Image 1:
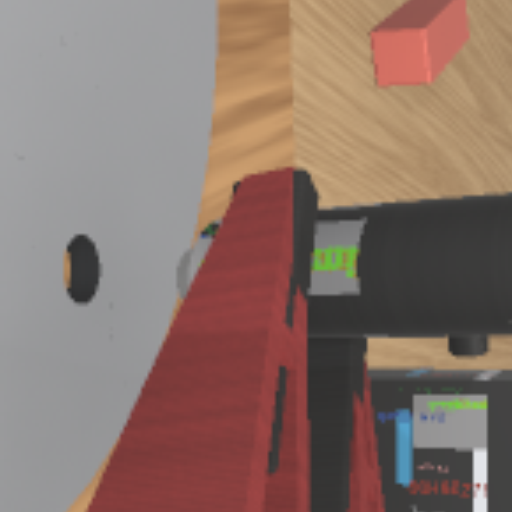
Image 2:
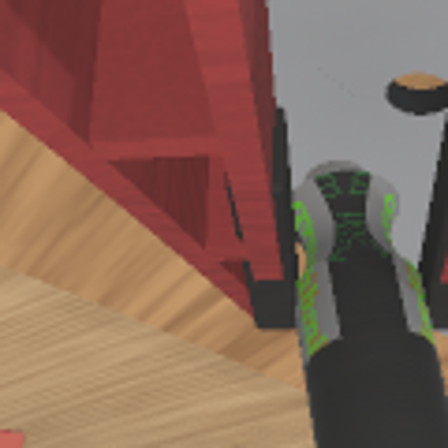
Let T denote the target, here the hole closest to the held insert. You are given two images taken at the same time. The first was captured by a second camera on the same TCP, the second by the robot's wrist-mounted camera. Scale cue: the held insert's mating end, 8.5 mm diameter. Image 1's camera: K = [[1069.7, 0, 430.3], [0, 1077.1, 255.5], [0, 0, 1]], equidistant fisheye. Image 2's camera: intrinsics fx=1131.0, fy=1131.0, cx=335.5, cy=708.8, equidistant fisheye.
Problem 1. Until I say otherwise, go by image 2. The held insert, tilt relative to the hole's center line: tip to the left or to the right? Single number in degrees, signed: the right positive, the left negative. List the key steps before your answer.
Tip at (335,181)
30 mm back along its center line: (372,371)
If it were straight, that would be at (321,388)
The difference has a component of 50.6 px to the right
At about 8.64 px/mm, that's 50.6 / 8.64 = 5.9 mm
Its rear end leans asin(5.9 / 30) = 11° that way, so its tip points to the left
=> -11

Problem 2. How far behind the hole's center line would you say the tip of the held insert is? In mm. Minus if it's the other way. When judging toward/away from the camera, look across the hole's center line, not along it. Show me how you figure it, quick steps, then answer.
Image 2: tip at (335,181), hole at (419,94)
Image 1: tip at (196,278), hole at (81,269)
Let g be the gap along the axis, d the offset away from image 2's camera, and s the offset to the right in image 2
s ≈ -10.2 mm
In image 2 it looks 11.7 mm out along the axis: 0.77 g + 0.64 d + 0.03 s = 11.7
In image 1 it looks 1.4 mm across the axis (down is positive): -0.77 d - 0.64 s = 1.4
Solving: g = 10.1 mm, d = 6.7 mm
=> 6.7

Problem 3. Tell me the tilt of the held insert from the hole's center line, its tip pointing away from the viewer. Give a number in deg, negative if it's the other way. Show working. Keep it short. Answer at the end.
If it were straight, the held insert would be seen about 55° from end-on
It's seen about 48° from end-on
Its rear end leans 55 - 48 = 7° toward the viewer, so its tip points away from the viewer
=> 7

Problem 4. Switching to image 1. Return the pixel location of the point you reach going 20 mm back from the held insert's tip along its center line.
(323,273)

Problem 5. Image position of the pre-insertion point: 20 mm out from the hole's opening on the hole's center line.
(225,267)

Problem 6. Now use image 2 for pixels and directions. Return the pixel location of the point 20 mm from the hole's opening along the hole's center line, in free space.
(416,220)

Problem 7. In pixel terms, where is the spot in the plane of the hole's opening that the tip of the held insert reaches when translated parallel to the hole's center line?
(339,121)

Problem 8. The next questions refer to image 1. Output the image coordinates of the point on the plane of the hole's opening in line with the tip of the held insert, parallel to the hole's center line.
(130,279)
